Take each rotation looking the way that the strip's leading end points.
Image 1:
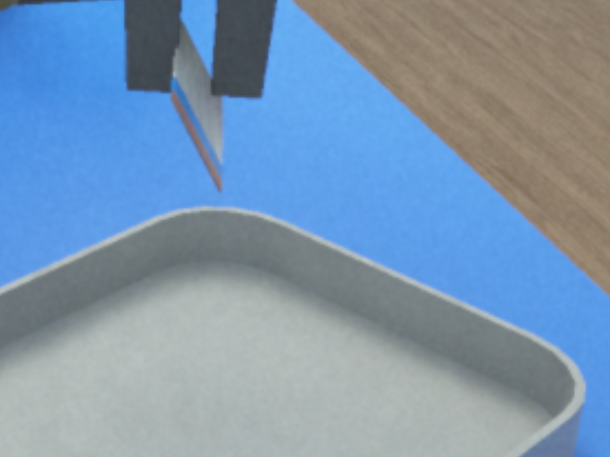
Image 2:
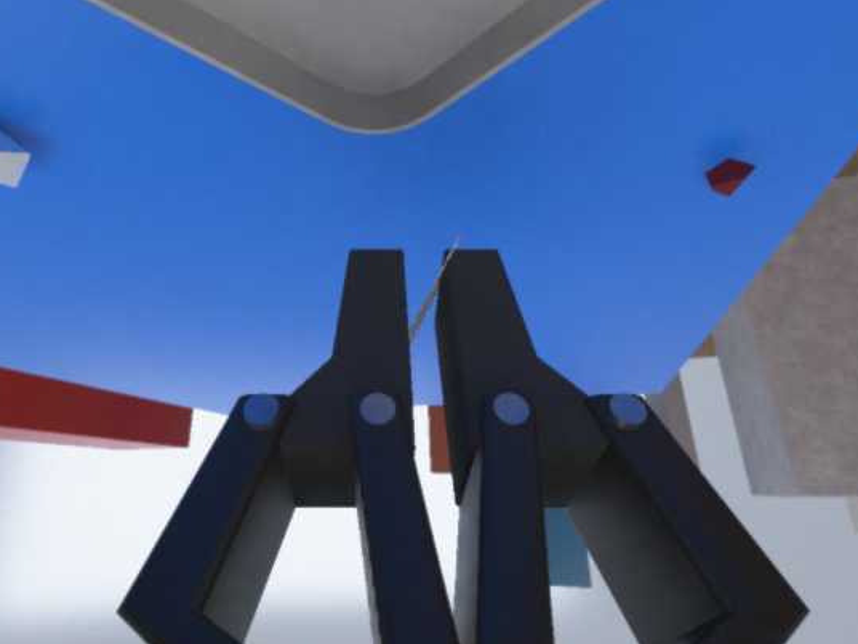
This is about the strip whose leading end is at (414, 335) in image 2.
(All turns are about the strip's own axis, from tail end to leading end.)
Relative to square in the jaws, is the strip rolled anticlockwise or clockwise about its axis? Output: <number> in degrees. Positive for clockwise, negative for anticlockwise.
28.5
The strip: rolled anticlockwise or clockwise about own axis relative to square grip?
Clockwise
